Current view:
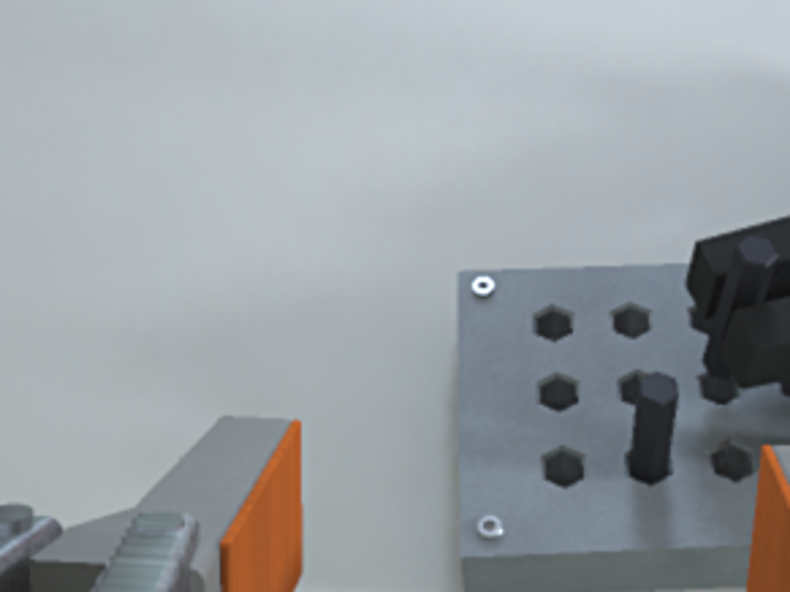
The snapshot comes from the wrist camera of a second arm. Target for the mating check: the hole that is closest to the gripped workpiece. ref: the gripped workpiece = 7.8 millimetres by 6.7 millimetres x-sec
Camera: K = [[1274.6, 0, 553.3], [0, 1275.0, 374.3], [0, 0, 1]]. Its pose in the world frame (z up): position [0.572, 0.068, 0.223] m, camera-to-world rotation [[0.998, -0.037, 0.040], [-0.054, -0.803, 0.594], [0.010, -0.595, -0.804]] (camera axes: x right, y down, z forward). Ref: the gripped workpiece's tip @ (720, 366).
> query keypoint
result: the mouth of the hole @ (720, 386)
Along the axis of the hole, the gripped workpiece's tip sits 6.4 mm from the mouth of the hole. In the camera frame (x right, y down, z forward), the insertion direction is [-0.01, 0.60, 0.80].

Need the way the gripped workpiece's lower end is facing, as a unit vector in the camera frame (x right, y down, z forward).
[-0.08, 0.58, 0.81]
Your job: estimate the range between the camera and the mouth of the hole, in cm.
25.7 cm
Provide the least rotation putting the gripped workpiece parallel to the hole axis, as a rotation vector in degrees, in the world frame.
[-1, -4, 0]
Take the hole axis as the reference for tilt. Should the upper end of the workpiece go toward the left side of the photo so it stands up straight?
Yes
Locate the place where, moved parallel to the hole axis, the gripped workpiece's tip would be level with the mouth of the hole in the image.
(717, 385)
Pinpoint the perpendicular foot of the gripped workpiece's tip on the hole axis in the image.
(724, 367)
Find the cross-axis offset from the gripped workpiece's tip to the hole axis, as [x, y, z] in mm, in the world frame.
[0.6, -0.3, 0.0]
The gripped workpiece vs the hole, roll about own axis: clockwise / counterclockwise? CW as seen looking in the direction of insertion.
Counterclockwise
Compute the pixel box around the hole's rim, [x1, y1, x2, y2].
[700, 370, 740, 403]
